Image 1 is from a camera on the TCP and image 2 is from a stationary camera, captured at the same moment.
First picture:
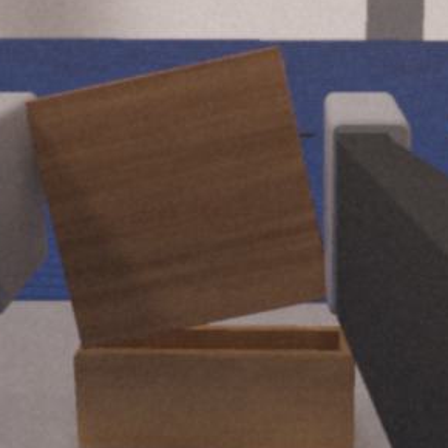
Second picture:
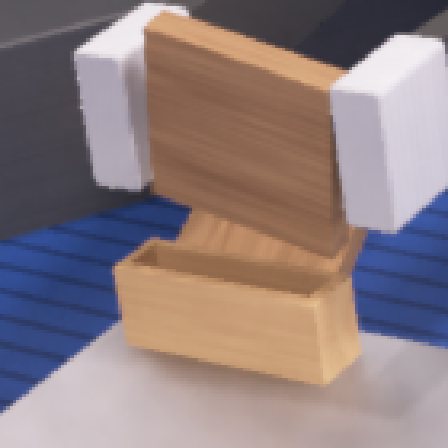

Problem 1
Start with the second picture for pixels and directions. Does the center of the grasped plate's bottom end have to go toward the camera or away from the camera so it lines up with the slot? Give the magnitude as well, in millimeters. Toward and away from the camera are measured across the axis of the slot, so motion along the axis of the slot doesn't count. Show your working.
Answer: The second picture: bottom at (250, 216), slot at (230, 269)
The first picture: bottom at (209, 318), slot at (217, 339)
Let g be the gap along the axis, d the offset away from the second picture's camera, and s the offset to the right in the second picture
s ≈ 4.8 mm
In the second picture it looks 8.3 mm out along the axis: 0.89 g + 0.45 d = 8.3
In the first picture it looks 2.9 mm out along the axis: 0.91 g - 0.35 d - 0.21 s = 2.9
Solving: g = 6.5 mm, d = 5.7 mm
=> 5.7 mm toward
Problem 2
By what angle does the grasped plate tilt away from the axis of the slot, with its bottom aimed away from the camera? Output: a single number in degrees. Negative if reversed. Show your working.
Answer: If it were straight, the grasped plate would be seen about 64° from end-on
It's seen about 50° from end-on
Its top leans 64 - 50 = 14° toward the camera, so its bottom points away from the camera
=> 14
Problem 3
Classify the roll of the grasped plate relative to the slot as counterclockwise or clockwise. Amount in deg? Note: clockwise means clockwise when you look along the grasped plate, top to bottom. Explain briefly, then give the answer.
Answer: Across its bottom, its midline runs from (162, 184) to (341, 250)
Matched to the slot, that would run from (163, 182) to (340, 252)
So it's rolled about 1° counterclockwise
=> 1° counterclockwise
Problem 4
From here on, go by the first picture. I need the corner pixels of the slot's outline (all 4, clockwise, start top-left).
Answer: (101, 328), (339, 330), (340, 350), (90, 348)
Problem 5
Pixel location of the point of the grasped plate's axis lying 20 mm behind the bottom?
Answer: (178, 181)
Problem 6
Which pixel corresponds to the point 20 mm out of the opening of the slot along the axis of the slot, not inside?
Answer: (215, 211)
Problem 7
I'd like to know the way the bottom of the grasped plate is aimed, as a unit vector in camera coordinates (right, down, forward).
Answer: [0.21, 0.97, 0.07]
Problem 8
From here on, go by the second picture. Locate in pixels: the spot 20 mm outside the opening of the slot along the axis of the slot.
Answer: (213, 163)
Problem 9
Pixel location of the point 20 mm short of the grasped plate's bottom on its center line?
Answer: (247, 123)
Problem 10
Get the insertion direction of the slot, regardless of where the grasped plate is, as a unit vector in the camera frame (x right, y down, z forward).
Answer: [0.12, 0.92, 0.38]
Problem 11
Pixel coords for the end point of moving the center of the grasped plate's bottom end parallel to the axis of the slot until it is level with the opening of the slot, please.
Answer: (255, 250)
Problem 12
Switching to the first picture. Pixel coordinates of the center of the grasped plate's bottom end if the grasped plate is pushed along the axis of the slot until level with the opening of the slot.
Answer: (210, 360)
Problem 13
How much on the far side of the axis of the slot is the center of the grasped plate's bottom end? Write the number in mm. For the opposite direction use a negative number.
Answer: -7.3
